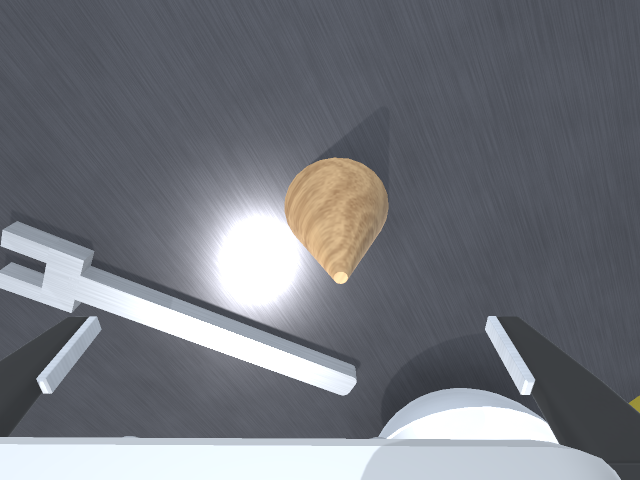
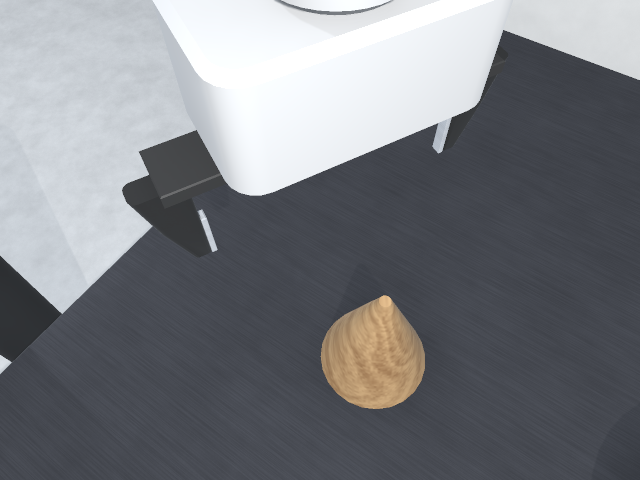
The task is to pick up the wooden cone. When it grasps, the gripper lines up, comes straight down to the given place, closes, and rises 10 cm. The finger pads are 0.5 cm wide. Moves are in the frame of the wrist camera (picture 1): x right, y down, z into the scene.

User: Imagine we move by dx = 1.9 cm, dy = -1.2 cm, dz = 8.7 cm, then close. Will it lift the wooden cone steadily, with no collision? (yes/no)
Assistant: yes
